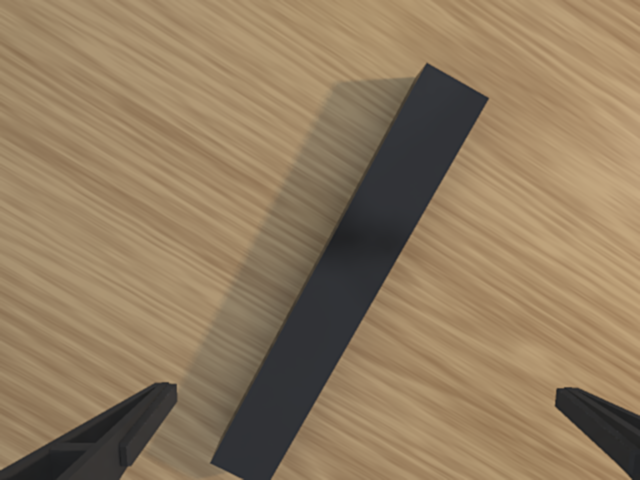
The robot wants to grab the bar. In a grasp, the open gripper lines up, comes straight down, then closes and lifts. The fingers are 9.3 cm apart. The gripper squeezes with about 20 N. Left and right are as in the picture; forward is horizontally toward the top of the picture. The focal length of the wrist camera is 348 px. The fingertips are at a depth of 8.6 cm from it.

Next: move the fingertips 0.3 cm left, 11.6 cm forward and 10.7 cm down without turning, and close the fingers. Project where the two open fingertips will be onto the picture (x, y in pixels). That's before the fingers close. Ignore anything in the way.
[248, 61] and [431, 61]

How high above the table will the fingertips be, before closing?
1.4 cm

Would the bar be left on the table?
Yes.
